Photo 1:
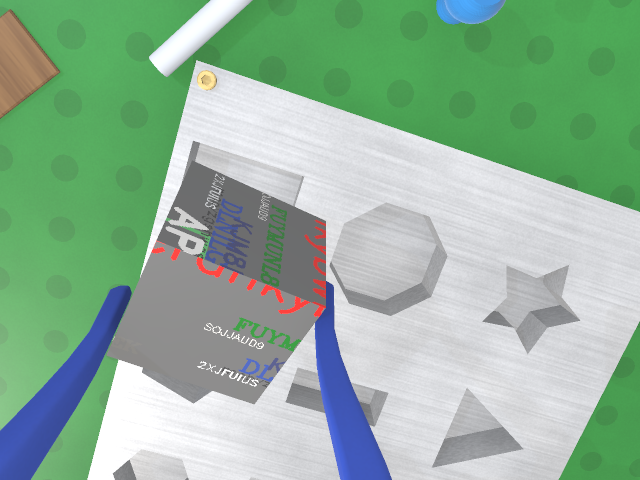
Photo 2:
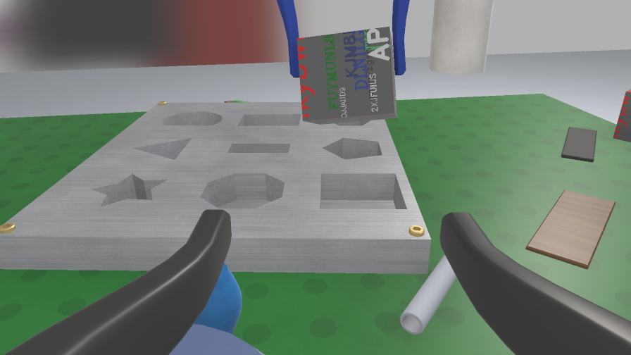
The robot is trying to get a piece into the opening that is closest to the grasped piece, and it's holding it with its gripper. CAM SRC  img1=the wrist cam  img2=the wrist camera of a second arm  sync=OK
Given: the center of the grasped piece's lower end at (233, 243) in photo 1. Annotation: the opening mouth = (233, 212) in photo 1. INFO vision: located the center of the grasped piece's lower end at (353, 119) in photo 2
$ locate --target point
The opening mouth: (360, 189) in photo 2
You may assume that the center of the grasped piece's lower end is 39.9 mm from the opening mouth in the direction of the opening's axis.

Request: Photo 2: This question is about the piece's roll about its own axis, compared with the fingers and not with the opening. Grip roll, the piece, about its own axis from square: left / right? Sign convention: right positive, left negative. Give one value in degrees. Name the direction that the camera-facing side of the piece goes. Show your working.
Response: Across its leading end, its midline runs from (312, 122) to (396, 115)
Square in the fingers, that would run from (313, 121) to (390, 117)
So it's rolled about 30° left
Answer: -30

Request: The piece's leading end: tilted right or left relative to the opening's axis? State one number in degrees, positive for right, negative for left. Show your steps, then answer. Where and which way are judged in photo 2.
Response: Leading end at (353, 119)
30 mm back along its center line: (349, 59)
If it were straight, that would be at (354, 59)
The difference has a component of 5.9 px left
At about 2.03 px/mm, that's 5.9 / 2.03 = 2.9 mm
Its rear end leans asin(2.9 / 30) = 6° that way, so its leading end points right
Answer: 6

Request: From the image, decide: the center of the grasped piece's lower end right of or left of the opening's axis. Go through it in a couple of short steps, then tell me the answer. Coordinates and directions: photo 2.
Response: Leading end at (353, 119), opening at (360, 189)
Gap along the axis ≈ 39.9 mm
Pushed straight in, it lands at (351, 189)
Its miss has a component of 9.2 px left
Scale that way ≈ 1.84 px/mm
Offset = 9.2 / 1.84 = 5.0 mm
Answer: left

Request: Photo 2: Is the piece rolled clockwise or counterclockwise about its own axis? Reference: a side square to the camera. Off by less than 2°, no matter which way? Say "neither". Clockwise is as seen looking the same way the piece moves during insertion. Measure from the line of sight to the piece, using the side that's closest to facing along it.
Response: clockwise

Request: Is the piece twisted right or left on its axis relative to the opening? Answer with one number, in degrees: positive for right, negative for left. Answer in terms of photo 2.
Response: -10

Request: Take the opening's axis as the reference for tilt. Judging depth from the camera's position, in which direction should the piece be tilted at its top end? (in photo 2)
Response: Toward the camera's position

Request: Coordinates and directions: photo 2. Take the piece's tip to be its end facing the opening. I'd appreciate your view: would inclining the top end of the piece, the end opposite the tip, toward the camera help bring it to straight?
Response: Yes

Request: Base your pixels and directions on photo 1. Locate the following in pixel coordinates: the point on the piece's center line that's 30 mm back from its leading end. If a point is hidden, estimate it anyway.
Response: (217, 309)

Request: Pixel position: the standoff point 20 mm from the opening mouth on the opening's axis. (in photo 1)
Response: (226, 224)

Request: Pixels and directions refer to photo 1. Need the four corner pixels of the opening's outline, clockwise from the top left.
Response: (193, 140), (304, 176), (270, 279), (164, 247)

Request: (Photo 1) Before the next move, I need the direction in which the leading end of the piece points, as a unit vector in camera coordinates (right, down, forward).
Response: [0.01, -0.58, 0.81]

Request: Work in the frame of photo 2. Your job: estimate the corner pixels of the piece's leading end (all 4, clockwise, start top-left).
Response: (302, 121), (394, 113), (397, 118), (320, 124)

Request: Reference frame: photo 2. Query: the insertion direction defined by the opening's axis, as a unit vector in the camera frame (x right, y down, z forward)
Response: [0.02, 0.91, 0.42]

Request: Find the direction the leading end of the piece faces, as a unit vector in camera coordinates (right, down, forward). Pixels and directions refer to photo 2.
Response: [0.07, 1.00, 0.06]

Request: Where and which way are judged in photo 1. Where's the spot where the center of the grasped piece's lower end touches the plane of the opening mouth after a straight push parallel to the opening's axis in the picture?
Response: (245, 216)
